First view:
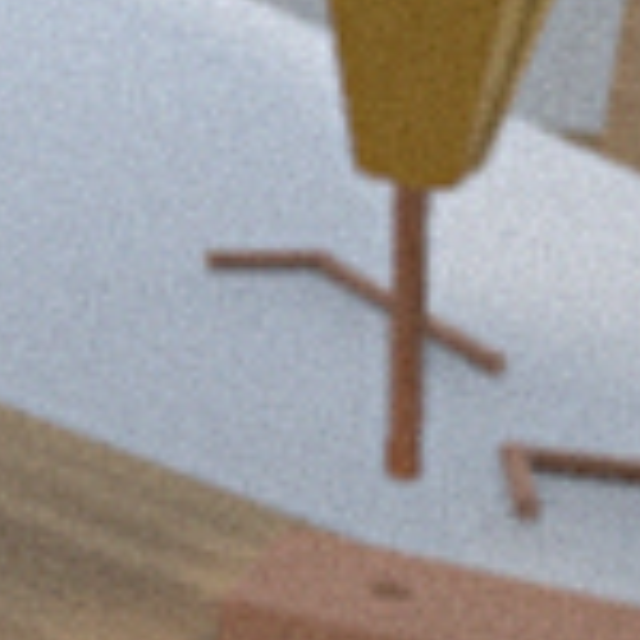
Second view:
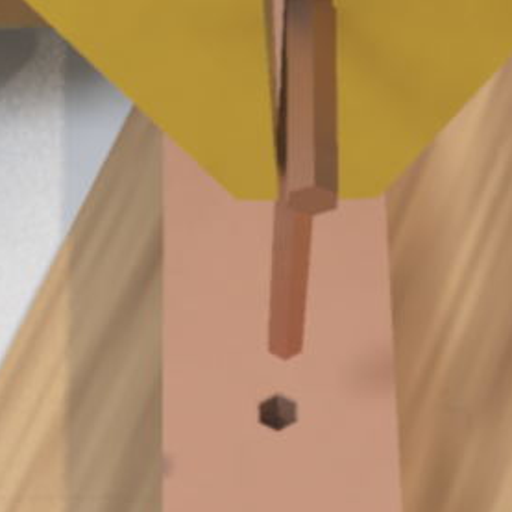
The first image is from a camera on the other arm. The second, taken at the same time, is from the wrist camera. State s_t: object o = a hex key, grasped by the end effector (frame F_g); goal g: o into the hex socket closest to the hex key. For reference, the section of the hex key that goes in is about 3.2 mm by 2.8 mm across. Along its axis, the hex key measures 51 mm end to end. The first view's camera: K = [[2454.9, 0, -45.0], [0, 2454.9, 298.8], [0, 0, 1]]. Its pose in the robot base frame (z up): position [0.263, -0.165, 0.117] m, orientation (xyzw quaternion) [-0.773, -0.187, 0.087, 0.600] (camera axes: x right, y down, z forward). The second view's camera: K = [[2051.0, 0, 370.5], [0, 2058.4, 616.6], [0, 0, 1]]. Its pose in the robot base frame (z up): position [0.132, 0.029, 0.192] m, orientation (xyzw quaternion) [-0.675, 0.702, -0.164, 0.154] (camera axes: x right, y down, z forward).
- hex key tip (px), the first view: (403, 477)
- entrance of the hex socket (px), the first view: (390, 589)
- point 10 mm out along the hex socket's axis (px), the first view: (406, 480)
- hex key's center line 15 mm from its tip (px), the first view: (408, 306)
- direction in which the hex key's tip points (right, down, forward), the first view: [0.03, 0.96, 0.28]
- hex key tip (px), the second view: (284, 344)
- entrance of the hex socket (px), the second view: (277, 411)
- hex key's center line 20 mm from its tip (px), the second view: (293, 213)
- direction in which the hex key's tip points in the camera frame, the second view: [-0.07, 0.35, 0.93]
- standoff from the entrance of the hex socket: 10.5 mm
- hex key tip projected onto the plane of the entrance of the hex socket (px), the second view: (288, 412)
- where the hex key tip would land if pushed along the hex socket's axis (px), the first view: (386, 593)

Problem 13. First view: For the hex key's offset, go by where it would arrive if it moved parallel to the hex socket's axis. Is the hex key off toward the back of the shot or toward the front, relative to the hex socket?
Toward the front

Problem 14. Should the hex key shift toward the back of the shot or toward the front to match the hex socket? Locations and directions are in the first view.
Toward the back

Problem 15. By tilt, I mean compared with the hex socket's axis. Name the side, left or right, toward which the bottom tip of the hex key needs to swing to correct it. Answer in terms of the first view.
left

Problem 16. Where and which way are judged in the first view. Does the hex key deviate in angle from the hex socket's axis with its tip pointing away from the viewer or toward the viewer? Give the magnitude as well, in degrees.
away, 2.5 degrees

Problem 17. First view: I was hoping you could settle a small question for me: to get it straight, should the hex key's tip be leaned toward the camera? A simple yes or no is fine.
Yes
